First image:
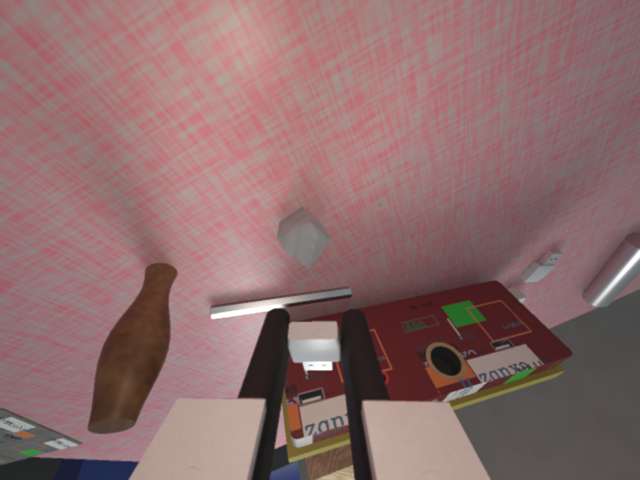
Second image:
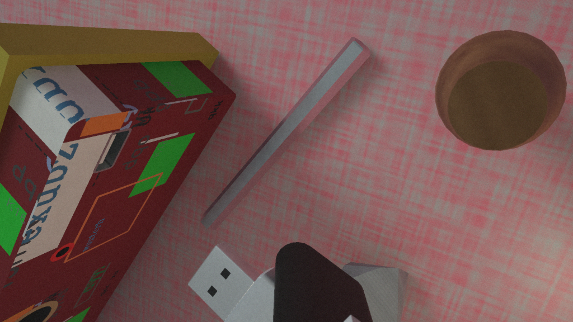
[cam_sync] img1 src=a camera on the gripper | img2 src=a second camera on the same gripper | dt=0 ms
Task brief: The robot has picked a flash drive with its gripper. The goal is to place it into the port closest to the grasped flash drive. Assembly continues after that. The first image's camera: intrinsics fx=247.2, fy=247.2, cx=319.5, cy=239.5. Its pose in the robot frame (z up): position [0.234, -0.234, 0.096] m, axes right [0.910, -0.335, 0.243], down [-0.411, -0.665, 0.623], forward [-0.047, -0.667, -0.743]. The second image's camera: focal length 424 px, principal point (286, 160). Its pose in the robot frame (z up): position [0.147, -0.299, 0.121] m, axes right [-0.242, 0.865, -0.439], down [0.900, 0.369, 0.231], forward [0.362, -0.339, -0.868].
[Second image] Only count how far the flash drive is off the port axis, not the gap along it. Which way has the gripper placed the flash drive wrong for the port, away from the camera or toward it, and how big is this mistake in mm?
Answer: Away from the camera, 3 mm.
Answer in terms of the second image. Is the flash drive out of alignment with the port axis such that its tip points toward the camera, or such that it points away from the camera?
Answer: away
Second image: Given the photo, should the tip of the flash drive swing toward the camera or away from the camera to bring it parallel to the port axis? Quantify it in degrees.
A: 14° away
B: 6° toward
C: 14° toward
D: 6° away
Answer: B
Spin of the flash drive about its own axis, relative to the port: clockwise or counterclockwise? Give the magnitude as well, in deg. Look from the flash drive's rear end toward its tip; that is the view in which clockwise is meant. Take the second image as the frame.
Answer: clockwise, 14°
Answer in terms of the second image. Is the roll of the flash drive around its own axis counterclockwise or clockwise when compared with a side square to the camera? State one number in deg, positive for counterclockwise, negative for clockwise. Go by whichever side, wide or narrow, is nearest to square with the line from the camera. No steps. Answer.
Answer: +30
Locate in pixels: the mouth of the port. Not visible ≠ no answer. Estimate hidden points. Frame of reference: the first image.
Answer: (311, 397)
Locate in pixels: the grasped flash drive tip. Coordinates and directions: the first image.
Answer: (318, 364)
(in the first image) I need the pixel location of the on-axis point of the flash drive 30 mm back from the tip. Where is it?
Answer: (313, 331)
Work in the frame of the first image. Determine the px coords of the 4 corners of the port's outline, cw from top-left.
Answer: (298, 395), (321, 388), (324, 399), (300, 405)
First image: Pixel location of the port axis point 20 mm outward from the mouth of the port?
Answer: (311, 381)
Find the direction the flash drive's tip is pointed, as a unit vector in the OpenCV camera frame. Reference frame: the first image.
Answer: [0.06, 0.72, 0.69]
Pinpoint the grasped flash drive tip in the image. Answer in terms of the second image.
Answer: (206, 262)
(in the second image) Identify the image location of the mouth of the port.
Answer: (112, 150)
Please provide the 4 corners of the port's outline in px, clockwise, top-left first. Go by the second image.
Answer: (113, 133), (129, 129), (111, 166), (94, 171)
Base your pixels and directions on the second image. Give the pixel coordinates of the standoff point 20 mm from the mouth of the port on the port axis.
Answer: (168, 209)
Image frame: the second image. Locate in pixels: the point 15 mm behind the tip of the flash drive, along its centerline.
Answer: (253, 309)
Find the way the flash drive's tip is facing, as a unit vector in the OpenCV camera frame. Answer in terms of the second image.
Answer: [-0.74, -0.61, 0.26]
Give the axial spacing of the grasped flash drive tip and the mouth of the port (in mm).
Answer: 34 mm
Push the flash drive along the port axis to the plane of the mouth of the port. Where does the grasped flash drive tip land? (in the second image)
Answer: (108, 160)
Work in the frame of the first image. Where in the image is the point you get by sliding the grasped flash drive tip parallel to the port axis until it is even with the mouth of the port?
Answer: (317, 394)
